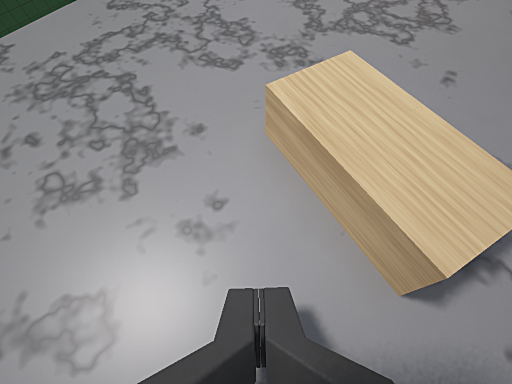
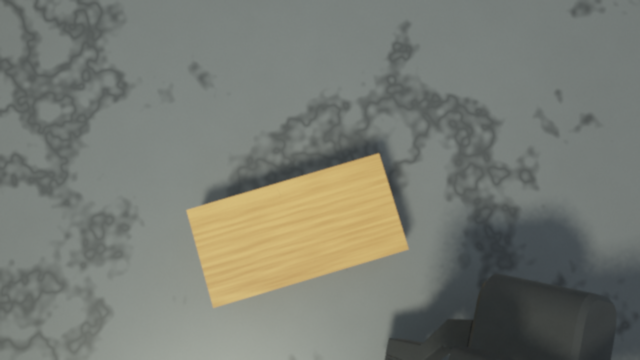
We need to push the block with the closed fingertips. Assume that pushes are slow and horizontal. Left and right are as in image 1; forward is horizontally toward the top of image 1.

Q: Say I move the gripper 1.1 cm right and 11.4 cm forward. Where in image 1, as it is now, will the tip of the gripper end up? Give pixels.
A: [276, 86]

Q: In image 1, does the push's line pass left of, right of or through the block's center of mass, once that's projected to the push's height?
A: Left of it

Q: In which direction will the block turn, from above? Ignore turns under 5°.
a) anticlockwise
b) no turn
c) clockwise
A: c

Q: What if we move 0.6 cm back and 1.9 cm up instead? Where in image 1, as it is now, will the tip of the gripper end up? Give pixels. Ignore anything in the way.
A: [258, 321]

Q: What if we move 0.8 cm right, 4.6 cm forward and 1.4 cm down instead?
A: [276, 205]
